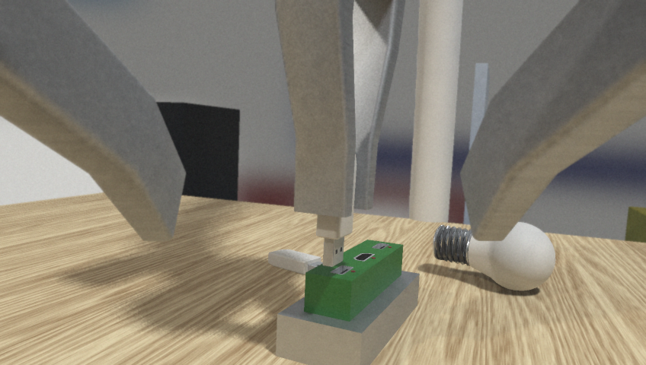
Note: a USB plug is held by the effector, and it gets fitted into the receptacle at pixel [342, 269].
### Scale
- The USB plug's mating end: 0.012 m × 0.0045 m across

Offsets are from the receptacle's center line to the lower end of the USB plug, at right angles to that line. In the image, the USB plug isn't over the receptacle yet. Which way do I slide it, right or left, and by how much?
Right, 4.1 mm
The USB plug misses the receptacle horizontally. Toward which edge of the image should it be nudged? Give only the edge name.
right
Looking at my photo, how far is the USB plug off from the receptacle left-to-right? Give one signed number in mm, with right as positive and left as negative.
-4.1 mm
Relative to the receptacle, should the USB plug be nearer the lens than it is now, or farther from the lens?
Farther
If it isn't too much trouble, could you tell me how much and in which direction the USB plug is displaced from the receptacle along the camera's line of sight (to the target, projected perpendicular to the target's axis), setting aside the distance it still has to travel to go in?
13.6 mm toward the camera
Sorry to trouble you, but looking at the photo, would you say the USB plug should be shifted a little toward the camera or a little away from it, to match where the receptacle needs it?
away
